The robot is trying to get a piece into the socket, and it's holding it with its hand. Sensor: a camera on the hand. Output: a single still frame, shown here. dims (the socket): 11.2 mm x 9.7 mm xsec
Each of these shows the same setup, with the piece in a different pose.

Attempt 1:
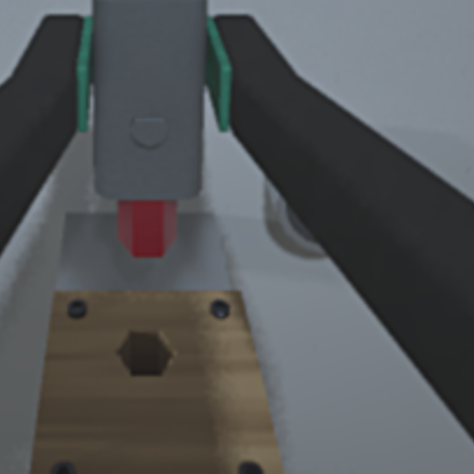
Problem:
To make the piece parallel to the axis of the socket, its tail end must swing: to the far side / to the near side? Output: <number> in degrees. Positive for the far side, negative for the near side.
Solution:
0
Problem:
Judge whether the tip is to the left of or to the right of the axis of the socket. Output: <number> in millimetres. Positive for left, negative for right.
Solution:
0.0
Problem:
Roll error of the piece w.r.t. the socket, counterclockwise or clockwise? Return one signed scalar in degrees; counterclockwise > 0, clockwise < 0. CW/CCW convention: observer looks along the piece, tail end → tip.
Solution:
0
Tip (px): [146, 239]

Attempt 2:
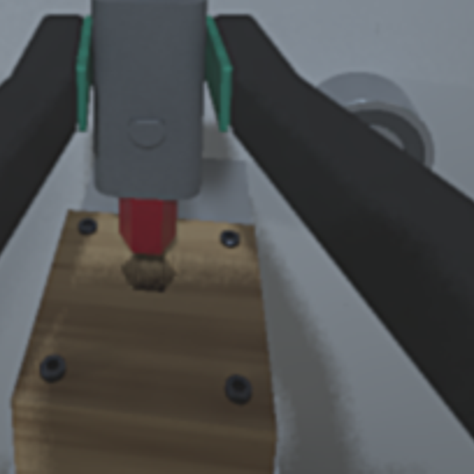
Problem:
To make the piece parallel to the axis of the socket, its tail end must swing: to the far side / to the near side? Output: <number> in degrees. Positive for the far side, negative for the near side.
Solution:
0
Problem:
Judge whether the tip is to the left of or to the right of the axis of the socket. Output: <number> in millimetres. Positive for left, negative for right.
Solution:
+0.5
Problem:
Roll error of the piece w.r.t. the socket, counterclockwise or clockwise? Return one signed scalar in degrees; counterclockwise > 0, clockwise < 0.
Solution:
+2
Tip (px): [147, 235]

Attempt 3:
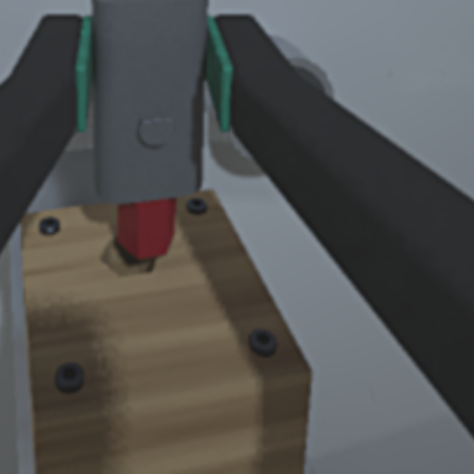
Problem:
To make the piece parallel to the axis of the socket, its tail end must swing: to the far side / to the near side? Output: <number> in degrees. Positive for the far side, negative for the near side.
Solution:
0
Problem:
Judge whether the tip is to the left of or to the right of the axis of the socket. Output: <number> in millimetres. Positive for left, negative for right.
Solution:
-3.0
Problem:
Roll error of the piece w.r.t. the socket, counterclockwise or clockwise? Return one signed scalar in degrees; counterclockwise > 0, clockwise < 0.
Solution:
-1
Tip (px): [146, 239]

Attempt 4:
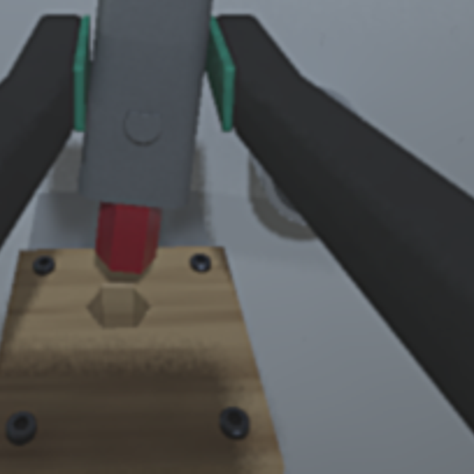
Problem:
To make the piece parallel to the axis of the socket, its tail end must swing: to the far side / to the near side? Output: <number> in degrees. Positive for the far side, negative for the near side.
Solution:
-6
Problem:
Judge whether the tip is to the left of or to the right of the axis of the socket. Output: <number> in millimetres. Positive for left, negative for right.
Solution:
-1.2
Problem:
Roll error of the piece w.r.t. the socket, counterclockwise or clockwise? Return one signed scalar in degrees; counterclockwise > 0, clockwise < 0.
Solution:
-1
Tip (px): [125, 257]

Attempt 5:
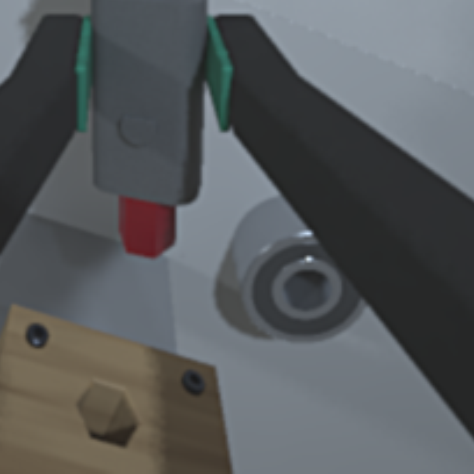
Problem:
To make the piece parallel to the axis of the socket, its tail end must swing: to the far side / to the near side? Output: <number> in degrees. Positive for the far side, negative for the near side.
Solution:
+7
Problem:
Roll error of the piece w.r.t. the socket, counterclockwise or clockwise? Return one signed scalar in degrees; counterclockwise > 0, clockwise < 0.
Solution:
-17
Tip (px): [146, 239]

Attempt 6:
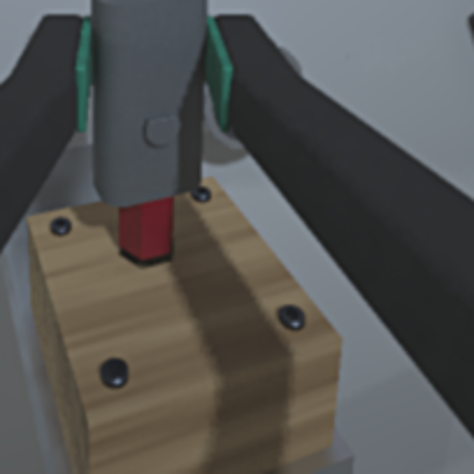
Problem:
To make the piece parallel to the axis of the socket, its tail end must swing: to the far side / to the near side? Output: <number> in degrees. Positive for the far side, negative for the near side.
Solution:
0
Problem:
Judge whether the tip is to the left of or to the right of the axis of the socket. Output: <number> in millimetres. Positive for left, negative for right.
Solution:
0.0
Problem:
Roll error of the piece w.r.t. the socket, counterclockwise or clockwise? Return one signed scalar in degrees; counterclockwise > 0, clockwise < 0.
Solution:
0
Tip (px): [146, 239]

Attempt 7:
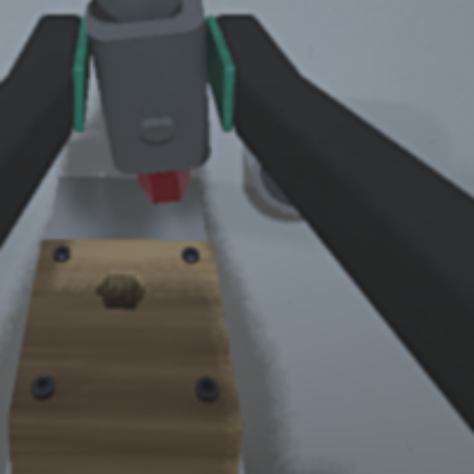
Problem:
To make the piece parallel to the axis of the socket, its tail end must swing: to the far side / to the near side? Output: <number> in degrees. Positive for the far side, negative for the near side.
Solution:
+22
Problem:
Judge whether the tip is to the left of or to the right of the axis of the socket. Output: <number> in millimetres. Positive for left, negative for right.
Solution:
-9.0
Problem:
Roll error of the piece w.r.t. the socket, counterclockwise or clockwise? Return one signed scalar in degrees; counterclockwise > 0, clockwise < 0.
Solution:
+2
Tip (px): [164, 182]
